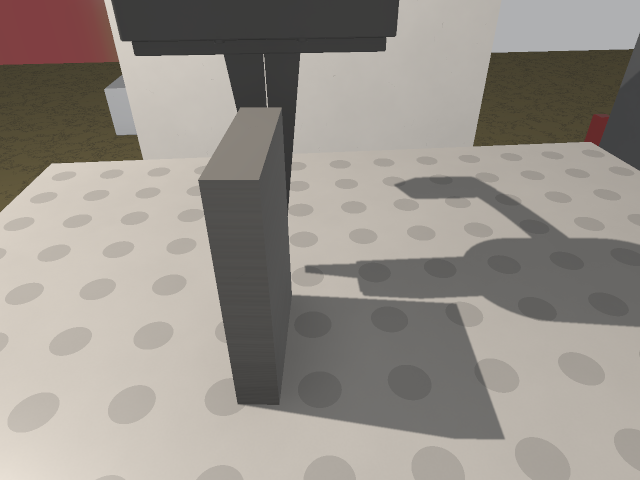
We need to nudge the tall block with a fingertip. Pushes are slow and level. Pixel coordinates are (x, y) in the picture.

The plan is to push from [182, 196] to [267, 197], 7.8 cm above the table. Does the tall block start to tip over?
Yes
